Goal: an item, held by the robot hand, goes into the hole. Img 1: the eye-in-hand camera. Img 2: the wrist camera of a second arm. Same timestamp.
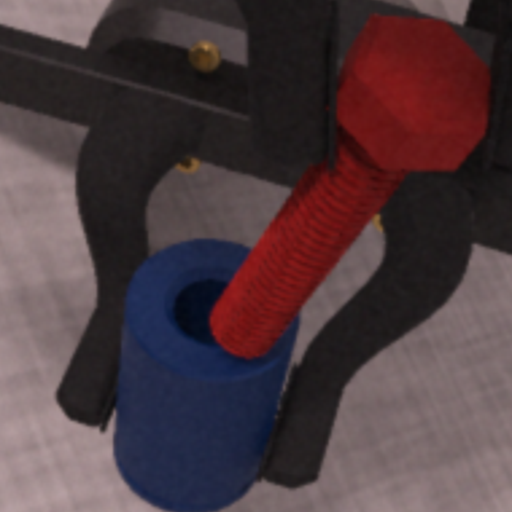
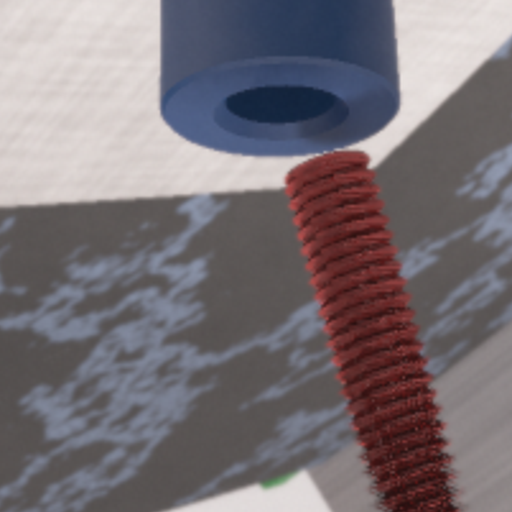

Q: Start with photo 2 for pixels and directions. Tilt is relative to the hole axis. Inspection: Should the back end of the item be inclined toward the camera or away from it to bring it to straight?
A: The back end should be inclined 3.2° toward the camera.

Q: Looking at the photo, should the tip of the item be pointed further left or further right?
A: It should be pointed further right.

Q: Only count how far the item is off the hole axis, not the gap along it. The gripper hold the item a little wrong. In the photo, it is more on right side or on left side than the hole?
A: Right side

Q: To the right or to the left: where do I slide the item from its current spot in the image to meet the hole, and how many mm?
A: To the left, 3.7 mm

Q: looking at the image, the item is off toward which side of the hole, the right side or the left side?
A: the right side

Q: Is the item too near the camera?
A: No

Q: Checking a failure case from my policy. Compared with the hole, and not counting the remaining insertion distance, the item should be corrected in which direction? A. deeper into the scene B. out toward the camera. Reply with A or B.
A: B

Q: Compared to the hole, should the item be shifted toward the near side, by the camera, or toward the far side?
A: Toward the near side, 4.4 mm.
